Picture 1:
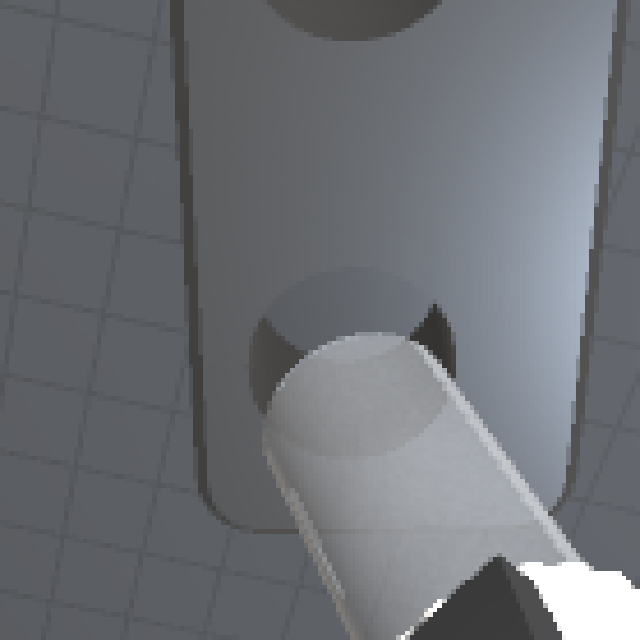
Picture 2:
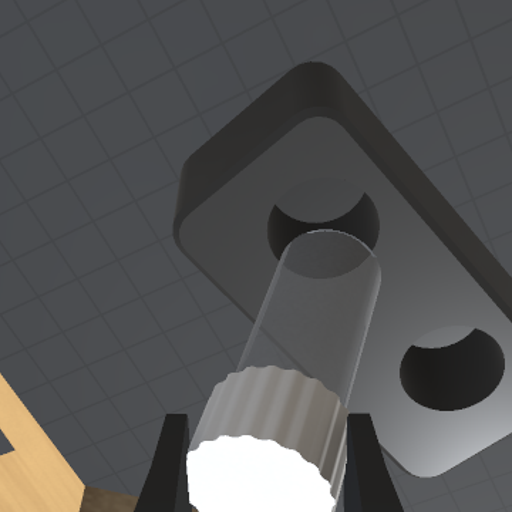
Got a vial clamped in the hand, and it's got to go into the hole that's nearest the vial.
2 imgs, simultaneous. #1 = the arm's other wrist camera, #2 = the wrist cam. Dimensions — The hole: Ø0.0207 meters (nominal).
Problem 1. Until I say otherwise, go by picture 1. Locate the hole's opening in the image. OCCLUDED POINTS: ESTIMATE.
(351, 366)
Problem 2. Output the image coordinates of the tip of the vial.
(355, 417)
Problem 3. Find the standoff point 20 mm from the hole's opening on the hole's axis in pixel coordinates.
(356, 463)
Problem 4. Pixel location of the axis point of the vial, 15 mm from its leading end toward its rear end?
(406, 505)
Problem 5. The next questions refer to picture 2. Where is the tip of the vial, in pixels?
(331, 269)
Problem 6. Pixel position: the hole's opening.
(323, 229)
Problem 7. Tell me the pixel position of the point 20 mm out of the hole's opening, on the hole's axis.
(328, 283)
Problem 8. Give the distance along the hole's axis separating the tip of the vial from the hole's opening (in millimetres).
13.5
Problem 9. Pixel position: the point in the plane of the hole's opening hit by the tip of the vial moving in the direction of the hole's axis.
(327, 234)
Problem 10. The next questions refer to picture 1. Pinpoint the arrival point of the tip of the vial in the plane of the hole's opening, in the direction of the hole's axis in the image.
(352, 355)
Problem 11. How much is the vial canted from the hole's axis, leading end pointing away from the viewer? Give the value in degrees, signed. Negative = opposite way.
-4
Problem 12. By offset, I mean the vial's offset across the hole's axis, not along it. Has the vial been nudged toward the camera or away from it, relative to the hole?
Toward it
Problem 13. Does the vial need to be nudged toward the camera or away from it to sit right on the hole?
Away from it
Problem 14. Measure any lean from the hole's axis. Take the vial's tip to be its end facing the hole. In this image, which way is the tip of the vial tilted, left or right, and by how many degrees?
Left, 15 degrees
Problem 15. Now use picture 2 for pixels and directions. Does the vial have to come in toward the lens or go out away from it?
in
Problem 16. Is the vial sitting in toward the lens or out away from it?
out
